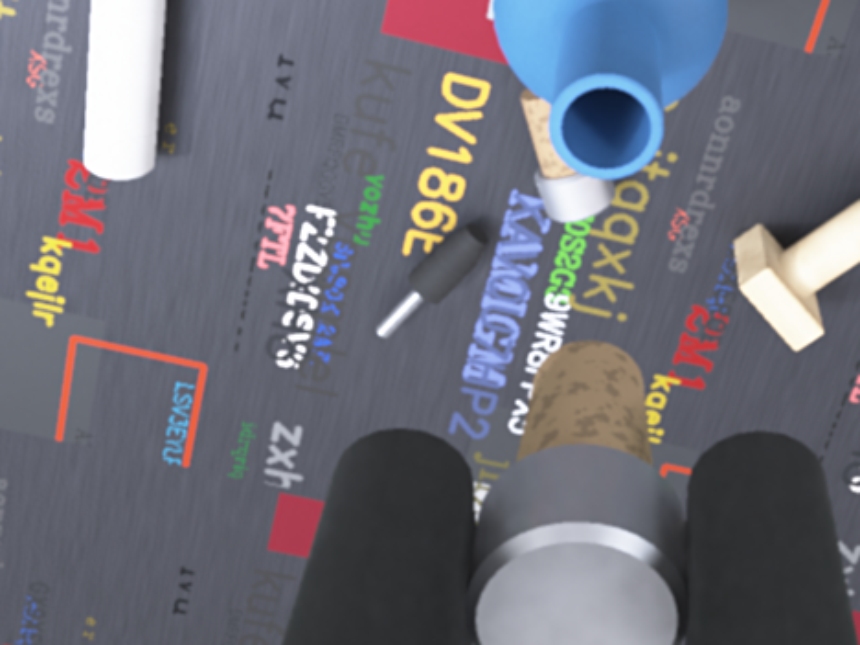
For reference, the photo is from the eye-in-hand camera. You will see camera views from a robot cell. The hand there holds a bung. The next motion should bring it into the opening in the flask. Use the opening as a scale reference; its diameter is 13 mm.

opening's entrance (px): (606, 128)
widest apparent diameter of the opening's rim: 91 px
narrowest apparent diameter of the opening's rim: 82 px
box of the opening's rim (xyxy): [560, 86, 651, 169]
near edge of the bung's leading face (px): (590, 340)
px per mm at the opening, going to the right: 7.0
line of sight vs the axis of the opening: 24 degrees
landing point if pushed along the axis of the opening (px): (601, 102)

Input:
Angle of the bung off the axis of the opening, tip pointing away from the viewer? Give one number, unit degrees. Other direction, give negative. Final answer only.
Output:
0

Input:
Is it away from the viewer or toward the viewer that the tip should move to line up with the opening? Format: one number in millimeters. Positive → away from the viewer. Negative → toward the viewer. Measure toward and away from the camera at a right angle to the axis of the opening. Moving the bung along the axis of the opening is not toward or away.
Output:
+4

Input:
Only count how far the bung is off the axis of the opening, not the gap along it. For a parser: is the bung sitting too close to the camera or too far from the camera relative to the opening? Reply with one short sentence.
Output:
It is too close to the camera.
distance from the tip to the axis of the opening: 4 mm
